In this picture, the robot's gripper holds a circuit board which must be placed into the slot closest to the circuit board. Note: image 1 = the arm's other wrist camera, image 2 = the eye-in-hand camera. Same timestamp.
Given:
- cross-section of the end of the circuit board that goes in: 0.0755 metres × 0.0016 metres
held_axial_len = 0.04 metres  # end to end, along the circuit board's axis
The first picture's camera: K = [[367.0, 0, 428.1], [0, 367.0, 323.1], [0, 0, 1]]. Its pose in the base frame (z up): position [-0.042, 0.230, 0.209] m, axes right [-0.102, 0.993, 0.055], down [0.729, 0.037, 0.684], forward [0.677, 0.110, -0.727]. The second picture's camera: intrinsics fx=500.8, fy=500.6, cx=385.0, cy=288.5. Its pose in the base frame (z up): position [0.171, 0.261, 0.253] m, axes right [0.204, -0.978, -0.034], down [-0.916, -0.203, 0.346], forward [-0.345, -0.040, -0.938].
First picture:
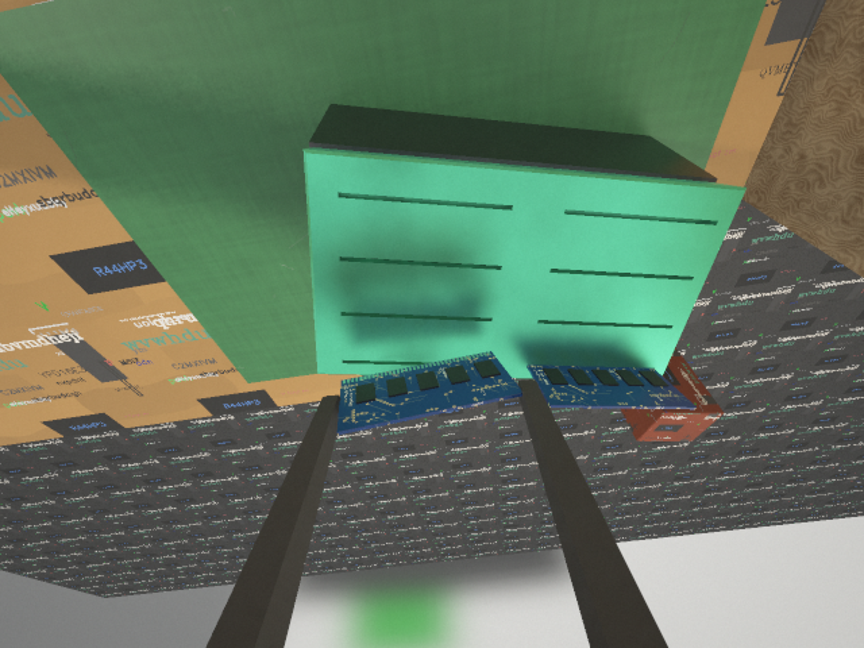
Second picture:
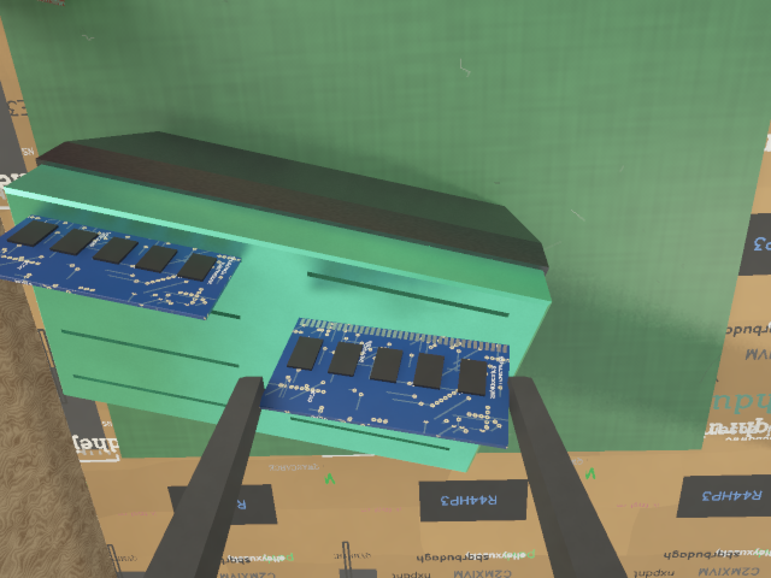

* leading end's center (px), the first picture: [418, 366]
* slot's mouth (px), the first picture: [414, 363]
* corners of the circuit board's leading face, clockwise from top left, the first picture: [344, 379], [488, 351], [488, 354], [345, 382]
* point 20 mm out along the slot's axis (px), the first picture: [416, 386]
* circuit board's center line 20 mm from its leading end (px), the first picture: [425, 387]
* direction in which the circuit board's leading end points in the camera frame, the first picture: [-0.18, -0.36, 0.92]
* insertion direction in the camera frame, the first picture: [-0.08, -0.46, 0.89]
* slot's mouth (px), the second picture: [408, 294]
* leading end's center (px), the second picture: [400, 332]
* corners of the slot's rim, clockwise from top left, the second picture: [310, 272], [506, 312], [504, 317], [310, 276]
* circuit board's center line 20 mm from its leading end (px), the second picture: [390, 375]
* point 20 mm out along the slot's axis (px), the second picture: [405, 330]
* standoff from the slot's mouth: 13 mm
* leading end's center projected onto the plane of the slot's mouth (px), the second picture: [403, 309]
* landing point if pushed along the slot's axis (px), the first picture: [416, 352]

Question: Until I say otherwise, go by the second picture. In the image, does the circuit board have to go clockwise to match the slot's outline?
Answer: Yes.

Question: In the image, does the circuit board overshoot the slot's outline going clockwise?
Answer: No.

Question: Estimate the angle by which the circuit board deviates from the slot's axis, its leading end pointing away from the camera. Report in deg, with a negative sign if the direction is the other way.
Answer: -5

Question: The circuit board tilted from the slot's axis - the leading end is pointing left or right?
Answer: right

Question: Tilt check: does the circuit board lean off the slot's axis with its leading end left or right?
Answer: right

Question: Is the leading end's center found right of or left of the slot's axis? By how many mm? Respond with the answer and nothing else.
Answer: 2 mm left

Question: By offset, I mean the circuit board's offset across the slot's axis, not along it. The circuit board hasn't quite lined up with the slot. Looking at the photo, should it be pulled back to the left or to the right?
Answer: It should be pulled back to the right.

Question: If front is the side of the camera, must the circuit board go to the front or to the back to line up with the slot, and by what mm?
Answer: To the front, 7 mm.
